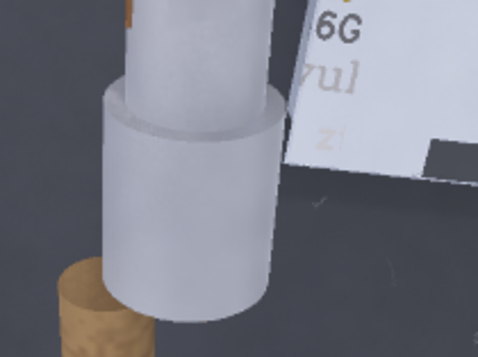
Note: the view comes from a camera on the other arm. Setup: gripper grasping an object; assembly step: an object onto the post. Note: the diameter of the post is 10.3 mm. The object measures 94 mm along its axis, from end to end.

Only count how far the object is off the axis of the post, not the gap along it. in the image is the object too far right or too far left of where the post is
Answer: too far right
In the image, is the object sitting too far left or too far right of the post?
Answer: Right
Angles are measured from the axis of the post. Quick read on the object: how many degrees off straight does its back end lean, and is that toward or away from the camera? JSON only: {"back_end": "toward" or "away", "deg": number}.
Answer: {"back_end": "away", "deg": 2}
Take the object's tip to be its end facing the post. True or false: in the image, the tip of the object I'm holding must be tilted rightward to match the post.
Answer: True
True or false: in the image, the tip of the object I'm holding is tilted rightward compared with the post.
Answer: False
